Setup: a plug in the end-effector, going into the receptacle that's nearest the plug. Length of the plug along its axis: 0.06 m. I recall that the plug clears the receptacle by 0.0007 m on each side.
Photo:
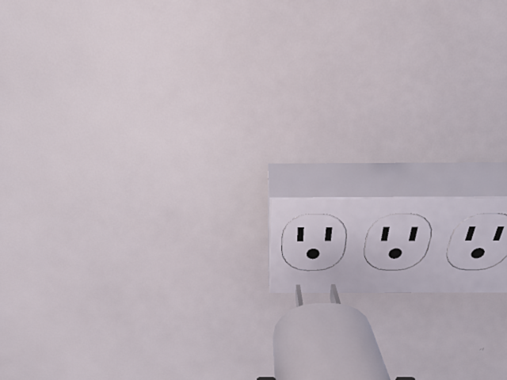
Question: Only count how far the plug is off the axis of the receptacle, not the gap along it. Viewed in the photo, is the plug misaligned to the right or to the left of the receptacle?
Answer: Left
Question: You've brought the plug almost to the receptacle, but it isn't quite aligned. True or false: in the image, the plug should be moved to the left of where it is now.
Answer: False
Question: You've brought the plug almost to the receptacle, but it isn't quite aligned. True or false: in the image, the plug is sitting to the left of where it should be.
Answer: True
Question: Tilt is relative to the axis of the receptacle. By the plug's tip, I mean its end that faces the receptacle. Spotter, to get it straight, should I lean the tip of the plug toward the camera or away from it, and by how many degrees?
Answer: Toward the camera, 2°
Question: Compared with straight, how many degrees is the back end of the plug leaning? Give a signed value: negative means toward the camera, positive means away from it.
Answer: -2°
